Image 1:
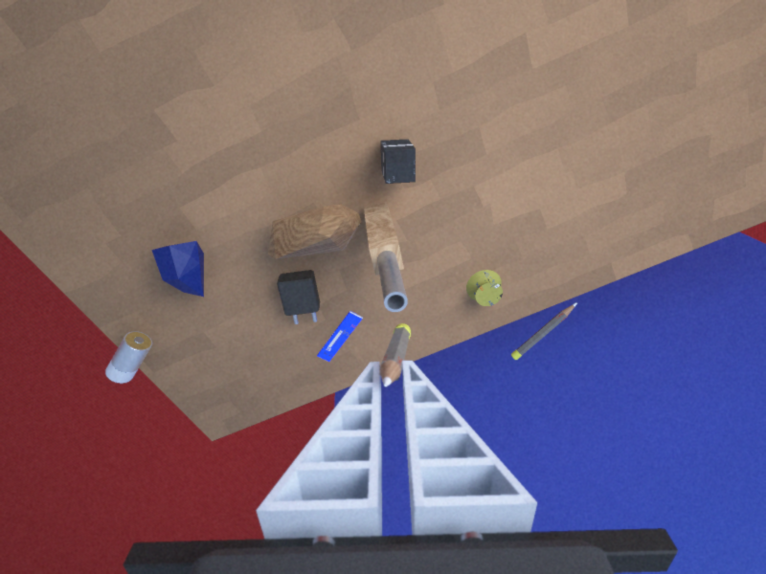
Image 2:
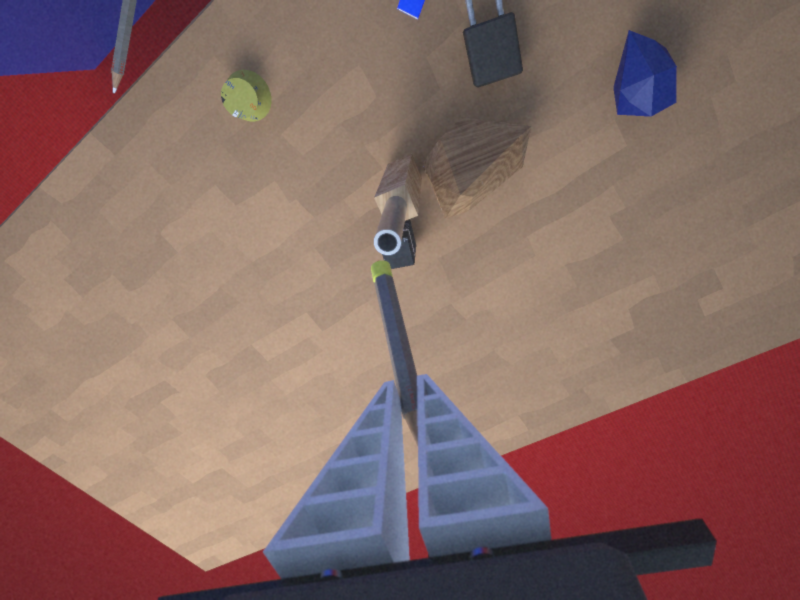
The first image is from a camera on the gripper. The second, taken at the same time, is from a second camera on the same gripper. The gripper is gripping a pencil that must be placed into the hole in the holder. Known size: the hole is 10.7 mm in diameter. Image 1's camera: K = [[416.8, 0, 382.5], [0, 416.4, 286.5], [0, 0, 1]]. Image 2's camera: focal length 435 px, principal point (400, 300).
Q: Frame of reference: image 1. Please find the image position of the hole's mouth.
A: (395, 302)
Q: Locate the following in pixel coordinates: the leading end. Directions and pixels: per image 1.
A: (402, 331)
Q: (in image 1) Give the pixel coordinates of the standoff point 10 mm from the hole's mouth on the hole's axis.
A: (397, 311)
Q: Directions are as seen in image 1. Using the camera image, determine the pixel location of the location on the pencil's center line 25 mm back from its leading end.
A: (399, 341)
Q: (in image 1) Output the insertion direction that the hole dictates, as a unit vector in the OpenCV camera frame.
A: [-0.08, -0.49, 0.87]
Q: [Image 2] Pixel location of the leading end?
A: (380, 265)
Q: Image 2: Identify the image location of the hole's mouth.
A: (387, 242)
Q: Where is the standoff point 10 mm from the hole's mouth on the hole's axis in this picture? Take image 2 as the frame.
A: (385, 250)
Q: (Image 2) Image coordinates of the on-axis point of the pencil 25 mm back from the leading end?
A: (389, 307)
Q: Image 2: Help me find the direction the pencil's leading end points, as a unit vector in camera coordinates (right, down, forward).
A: [-0.20, -0.78, 0.60]
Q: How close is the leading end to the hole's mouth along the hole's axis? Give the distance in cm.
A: 2.94 cm
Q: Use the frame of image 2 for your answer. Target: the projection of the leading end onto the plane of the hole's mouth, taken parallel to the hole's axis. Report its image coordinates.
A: (386, 241)
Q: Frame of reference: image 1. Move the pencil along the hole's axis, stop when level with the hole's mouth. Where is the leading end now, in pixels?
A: (396, 303)
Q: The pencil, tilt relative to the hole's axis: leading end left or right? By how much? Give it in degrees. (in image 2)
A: 20° left
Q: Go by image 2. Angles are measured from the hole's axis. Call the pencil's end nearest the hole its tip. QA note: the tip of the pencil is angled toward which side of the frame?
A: Left
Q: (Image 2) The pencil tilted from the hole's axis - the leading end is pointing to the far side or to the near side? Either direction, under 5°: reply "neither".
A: Near side
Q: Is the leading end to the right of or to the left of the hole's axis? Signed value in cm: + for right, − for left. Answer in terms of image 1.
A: 0.02
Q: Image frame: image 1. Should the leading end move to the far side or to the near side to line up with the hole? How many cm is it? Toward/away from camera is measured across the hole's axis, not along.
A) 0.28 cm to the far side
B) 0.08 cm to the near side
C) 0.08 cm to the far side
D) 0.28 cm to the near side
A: B
